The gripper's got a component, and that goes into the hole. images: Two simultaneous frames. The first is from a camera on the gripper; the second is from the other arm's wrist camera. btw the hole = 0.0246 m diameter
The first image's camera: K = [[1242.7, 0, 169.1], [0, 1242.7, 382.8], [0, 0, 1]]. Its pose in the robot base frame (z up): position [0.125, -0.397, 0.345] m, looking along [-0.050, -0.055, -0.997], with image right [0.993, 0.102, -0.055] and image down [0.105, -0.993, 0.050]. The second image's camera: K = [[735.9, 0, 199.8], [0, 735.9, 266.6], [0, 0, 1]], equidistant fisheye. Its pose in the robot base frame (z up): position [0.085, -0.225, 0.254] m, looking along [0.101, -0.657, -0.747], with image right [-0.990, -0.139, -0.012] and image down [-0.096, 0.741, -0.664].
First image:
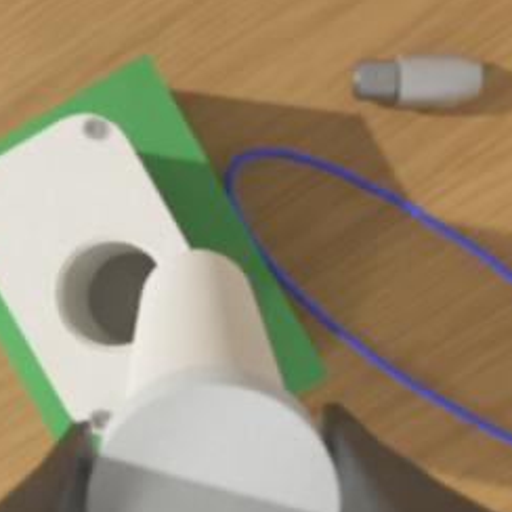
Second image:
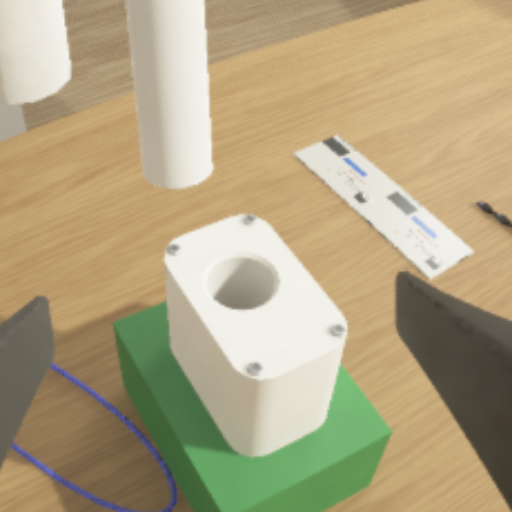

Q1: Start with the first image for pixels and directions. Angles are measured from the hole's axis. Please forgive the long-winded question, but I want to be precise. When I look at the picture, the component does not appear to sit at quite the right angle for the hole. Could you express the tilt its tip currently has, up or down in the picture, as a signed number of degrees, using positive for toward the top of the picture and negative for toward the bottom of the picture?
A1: +11.0°
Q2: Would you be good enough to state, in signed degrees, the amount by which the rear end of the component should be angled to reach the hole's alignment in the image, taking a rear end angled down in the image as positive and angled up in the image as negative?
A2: -11.0°
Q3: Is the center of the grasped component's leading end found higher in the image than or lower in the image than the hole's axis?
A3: lower
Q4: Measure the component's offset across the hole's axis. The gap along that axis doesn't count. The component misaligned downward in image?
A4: Yes
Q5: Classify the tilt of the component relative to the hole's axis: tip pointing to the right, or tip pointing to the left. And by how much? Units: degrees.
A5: left, 2.6°
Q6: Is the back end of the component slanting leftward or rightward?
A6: It slants rightward.
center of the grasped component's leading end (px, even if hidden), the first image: [197, 304]
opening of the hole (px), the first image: [113, 293]
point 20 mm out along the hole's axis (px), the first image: [104, 291]
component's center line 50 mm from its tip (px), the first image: [201, 362]
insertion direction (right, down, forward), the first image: [0.05, -0.05, 1.00]
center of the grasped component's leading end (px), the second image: [177, 172]
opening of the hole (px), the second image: [241, 280]
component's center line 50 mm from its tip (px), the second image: [166, 18]
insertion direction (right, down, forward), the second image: [0.01, 0.66, 0.75]
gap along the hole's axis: 46.8 mm
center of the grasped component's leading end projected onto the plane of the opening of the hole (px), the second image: [182, 272]
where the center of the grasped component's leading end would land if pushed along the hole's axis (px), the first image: [204, 307]
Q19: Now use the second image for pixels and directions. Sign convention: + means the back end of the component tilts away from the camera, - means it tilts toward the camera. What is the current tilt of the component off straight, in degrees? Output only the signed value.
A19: +11.0
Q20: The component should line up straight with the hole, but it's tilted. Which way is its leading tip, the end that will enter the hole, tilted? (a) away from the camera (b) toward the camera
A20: b
